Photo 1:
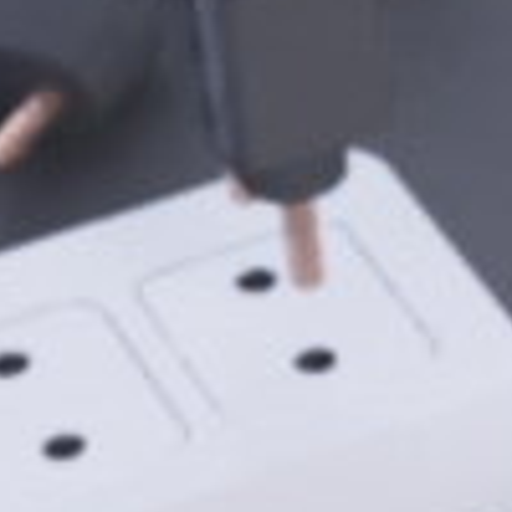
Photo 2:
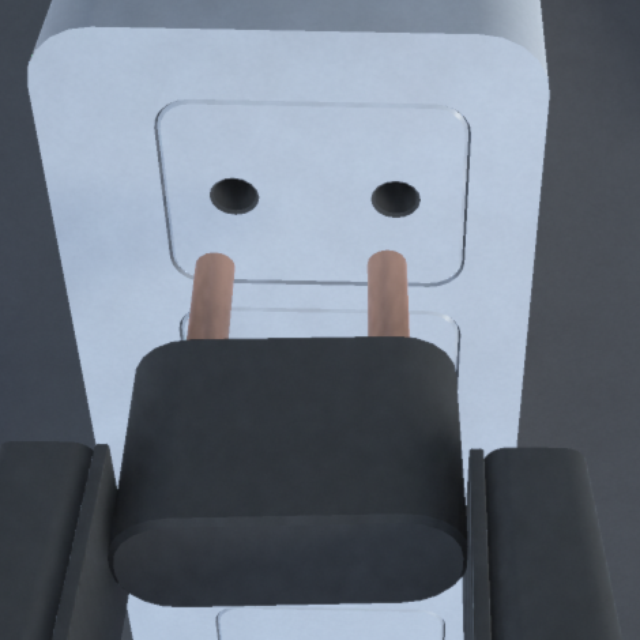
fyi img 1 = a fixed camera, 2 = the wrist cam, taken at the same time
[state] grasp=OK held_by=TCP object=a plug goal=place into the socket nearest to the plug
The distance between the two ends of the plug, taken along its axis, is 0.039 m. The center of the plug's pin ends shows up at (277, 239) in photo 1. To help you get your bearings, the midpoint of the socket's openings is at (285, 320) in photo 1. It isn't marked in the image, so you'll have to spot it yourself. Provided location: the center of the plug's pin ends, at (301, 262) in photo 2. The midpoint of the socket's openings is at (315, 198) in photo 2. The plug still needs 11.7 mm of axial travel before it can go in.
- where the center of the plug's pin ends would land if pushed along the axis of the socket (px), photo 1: (289, 315)
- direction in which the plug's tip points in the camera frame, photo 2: [-0.03, -0.63, 0.78]
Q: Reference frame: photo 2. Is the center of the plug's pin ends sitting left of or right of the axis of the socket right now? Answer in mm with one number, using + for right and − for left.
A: -0.8
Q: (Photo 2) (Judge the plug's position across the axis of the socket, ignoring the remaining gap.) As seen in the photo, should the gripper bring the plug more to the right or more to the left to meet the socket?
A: It should bring it more to the right.
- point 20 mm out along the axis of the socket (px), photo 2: (302, 323)
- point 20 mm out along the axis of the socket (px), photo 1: (263, 190)
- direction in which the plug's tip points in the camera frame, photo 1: [-0.01, 0.69, 0.72]
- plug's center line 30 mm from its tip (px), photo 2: (292, 485)
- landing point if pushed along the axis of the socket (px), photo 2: (308, 192)
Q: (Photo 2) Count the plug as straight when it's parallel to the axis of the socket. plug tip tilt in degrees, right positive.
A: -3
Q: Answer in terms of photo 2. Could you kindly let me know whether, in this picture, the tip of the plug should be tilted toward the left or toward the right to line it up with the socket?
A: The tip should be tilted toward the right.
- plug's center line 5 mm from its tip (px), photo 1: (272, 208)
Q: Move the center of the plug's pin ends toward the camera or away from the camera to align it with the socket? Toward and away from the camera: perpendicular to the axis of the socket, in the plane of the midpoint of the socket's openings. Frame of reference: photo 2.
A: away
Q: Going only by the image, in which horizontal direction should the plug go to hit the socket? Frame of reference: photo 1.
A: Leftward
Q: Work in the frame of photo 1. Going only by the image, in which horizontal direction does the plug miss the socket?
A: Rightward
